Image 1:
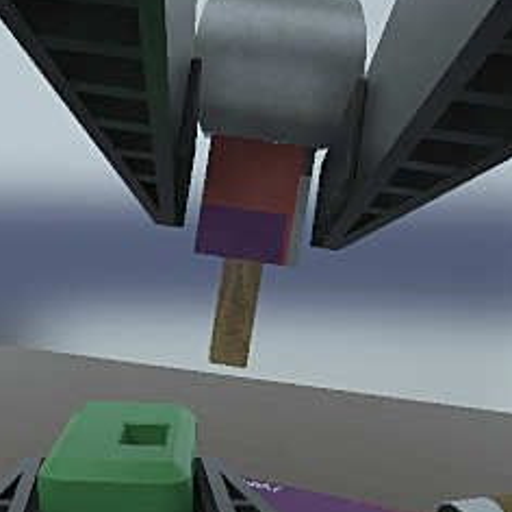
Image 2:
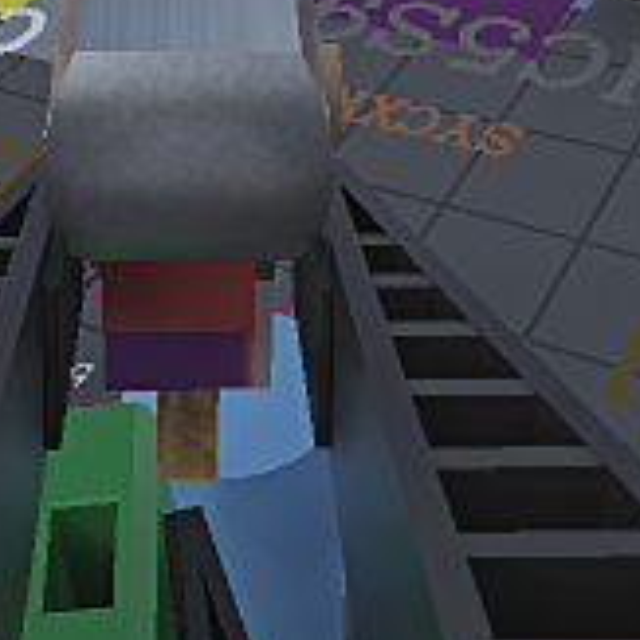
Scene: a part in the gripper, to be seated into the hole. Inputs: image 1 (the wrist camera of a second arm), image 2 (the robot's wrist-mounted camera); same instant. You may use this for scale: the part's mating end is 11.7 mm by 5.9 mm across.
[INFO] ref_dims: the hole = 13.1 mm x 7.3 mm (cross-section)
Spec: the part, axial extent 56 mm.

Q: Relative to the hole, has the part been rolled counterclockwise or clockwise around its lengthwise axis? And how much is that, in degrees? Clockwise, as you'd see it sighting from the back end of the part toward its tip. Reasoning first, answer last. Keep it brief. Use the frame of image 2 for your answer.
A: Across its tip, its midline runs from (160, 436) to (215, 436)
Matched to the hole, that would run from (160, 436) to (215, 436)
So it's rolled about 0°
So: 0 degrees
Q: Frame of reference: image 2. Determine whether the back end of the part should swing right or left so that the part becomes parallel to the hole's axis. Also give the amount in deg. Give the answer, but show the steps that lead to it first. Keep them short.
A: Tip at (188, 436)
50 mm back along its center line: (188, 29)
If it were straight, that would be at (110, 33)
The difference has a component of 75.4 px right
At about 11.52 px/mm, that's 75.4 / 11.52 = 6.5 mm
Its back end leans asin(6.5 / 50) = 7° that way, so its tip points left
So: Left, 7 degrees
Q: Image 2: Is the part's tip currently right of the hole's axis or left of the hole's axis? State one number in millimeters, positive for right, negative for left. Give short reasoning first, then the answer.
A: Tip at (188, 436), hole at (80, 553)
Gap along the axis ≈ 11.7 mm
Pushed straight in, it lands at (202, 513)
Its miss has a component of 128.5 px right
Scale that way ≈ 9.62 px/mm
Offset = 128.5 / 9.62 = 13.4 mm
So: 13.4
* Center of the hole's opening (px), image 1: (144, 432)
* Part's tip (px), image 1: (227, 358)
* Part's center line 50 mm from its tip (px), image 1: (277, 37)
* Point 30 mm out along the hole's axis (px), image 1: (145, 244)
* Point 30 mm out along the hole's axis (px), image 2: (27, 343)
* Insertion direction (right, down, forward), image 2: [0.12, 0.85, 0.51]
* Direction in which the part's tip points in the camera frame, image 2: [-0.01, 0.86, 0.52]
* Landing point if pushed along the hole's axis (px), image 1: (225, 429)
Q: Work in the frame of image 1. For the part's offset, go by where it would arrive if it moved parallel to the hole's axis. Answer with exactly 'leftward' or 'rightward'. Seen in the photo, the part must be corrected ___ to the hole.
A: leftward
